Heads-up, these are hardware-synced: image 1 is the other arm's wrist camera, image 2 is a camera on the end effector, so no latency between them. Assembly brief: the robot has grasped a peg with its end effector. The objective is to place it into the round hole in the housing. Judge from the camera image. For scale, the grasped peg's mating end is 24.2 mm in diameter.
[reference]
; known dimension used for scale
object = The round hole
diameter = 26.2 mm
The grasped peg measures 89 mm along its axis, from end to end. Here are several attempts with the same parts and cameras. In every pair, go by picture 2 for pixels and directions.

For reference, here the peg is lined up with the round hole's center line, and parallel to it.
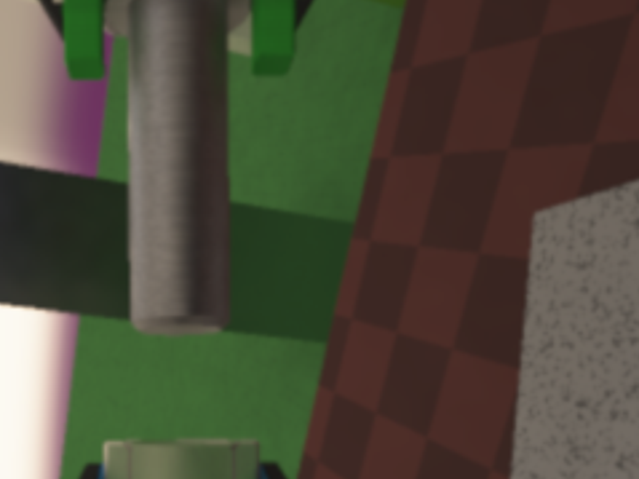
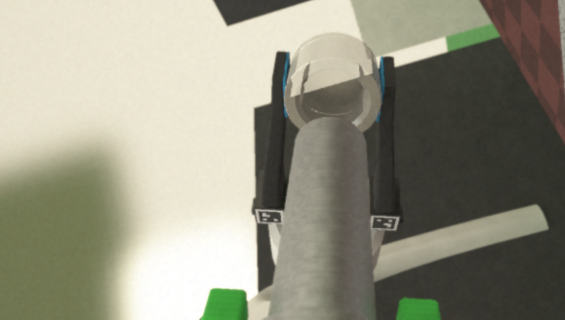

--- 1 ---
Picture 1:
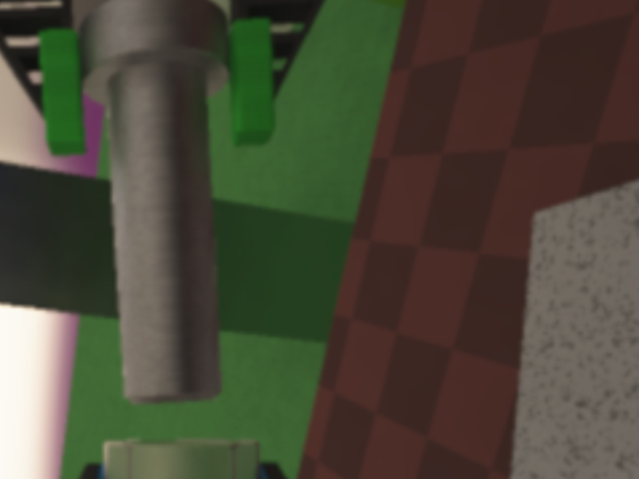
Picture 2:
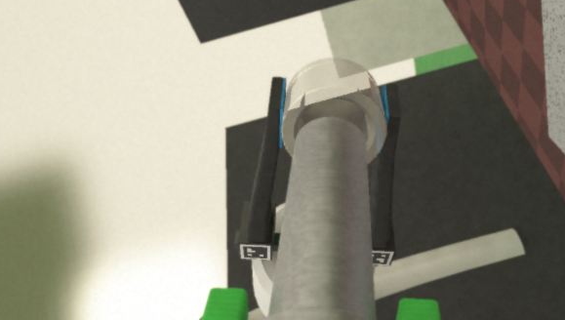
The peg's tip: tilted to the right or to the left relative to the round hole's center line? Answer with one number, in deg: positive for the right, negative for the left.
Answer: 3
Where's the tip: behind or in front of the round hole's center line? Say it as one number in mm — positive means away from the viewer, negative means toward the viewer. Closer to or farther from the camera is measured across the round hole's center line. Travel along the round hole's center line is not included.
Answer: -2
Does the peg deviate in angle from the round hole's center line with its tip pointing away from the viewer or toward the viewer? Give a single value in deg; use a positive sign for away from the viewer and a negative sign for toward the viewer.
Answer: -2
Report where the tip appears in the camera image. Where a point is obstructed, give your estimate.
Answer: (330, 143)
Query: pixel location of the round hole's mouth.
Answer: (334, 132)
